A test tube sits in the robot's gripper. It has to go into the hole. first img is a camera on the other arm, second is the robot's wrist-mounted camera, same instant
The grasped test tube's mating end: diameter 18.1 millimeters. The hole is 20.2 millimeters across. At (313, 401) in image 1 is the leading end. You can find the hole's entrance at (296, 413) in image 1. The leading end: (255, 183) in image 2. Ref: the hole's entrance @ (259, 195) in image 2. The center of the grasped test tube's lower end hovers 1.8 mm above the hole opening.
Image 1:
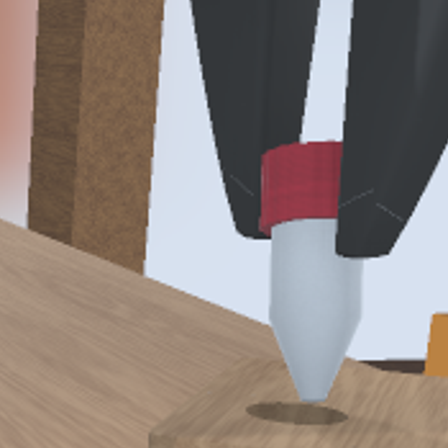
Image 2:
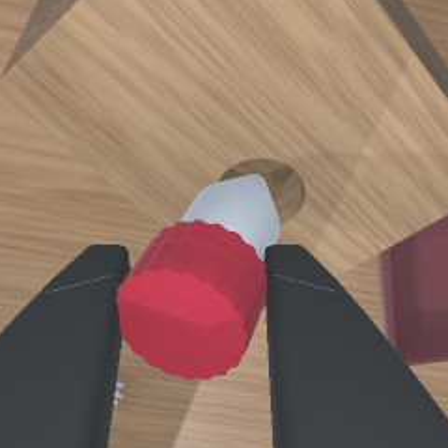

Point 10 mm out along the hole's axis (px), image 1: (301, 363)
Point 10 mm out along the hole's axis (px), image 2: (261, 225)
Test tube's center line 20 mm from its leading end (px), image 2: (229, 232)
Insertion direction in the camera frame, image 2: [0.00, -0.70, 0.72]
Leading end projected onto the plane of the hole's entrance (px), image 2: (255, 178)
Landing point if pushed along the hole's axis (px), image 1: (312, 410)
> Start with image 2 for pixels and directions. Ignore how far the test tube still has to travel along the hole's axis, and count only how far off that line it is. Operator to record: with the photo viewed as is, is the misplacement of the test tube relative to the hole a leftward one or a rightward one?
Leftward
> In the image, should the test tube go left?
No
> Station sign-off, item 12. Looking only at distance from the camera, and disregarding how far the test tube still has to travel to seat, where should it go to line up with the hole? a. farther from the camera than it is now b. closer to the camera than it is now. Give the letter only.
a
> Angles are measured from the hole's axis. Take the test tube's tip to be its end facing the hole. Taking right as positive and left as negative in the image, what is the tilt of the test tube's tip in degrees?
16°
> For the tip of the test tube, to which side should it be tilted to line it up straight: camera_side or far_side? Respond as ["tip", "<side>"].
["tip", "camera_side"]
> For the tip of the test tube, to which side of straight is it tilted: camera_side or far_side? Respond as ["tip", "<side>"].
["tip", "far_side"]
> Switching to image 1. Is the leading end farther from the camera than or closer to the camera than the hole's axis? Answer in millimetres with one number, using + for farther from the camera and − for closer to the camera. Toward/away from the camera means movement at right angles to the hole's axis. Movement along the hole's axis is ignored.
+4.1
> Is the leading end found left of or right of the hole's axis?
Right
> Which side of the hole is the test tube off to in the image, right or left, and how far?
Right, 3.0 mm
